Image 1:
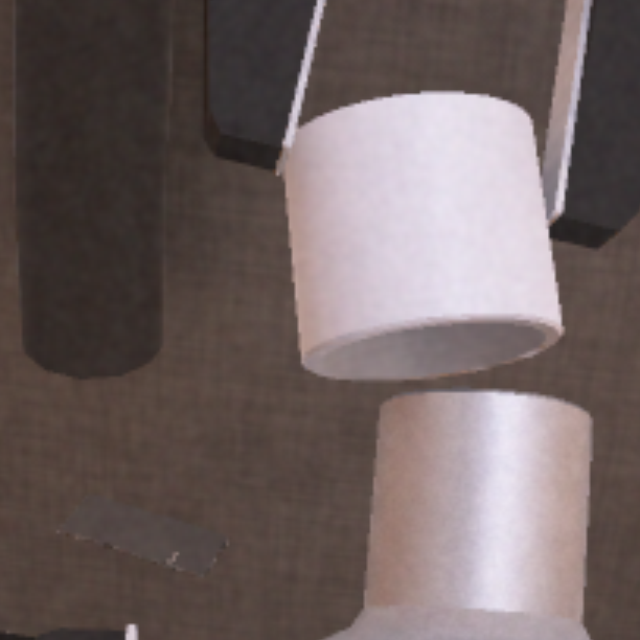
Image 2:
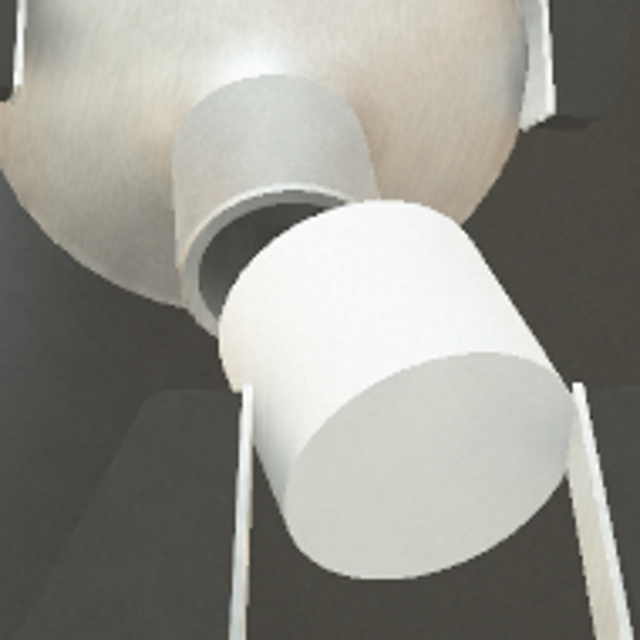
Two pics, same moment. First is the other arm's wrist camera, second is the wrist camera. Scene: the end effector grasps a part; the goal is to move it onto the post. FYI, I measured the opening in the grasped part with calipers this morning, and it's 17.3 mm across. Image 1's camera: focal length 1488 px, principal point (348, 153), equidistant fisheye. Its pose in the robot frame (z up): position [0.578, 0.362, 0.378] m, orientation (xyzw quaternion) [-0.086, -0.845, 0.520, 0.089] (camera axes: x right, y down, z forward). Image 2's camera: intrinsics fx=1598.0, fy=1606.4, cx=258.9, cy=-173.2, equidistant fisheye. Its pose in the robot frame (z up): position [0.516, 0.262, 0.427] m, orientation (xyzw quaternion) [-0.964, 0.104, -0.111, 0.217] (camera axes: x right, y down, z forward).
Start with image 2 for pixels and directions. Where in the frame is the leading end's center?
(352, 313)
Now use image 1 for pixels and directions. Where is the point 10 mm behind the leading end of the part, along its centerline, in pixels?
(418, 227)
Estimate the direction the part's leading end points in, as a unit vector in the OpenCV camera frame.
[0.10, 0.93, -0.35]
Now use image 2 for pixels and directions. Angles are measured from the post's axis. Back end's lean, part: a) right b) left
a
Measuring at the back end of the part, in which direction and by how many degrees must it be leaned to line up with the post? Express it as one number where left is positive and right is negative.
+11°
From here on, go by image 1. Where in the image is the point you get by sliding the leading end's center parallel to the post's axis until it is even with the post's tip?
(428, 407)
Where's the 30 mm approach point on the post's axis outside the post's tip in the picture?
(505, 55)
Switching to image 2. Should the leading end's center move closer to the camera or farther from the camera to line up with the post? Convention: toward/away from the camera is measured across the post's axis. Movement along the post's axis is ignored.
Closer
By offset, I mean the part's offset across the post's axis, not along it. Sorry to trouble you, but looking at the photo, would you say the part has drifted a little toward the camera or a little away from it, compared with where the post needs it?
away
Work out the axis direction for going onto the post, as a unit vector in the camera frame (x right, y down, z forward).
[-0.08, -0.37, 0.92]
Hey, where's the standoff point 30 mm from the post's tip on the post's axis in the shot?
(333, 579)
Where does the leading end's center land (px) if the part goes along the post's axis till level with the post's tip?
(344, 276)
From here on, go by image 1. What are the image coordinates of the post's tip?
(486, 412)
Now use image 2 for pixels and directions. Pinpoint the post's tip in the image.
(287, 274)
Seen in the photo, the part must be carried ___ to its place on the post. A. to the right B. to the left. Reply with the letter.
B
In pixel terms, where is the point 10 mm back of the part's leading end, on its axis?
(398, 402)
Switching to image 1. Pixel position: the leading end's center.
(432, 352)
